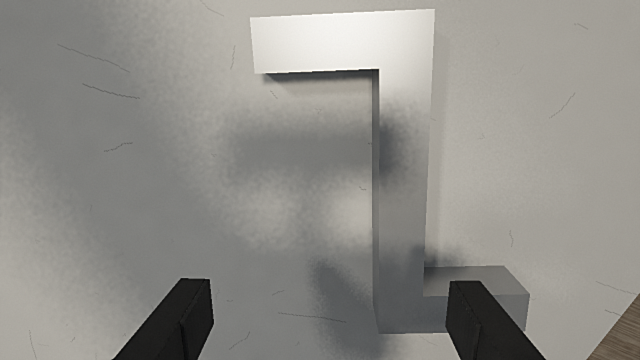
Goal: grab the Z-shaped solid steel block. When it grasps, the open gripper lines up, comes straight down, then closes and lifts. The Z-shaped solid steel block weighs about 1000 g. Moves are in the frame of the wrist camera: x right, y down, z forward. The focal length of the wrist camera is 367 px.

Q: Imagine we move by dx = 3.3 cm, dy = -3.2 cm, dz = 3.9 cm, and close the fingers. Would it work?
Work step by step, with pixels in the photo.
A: Open fingertips: (318, 193) and (493, 194)
Their height above the table: 3.0 cm
Way in: clear.
Between the pads: nothing. They close 0.4 cm short of it.
Answer: No.
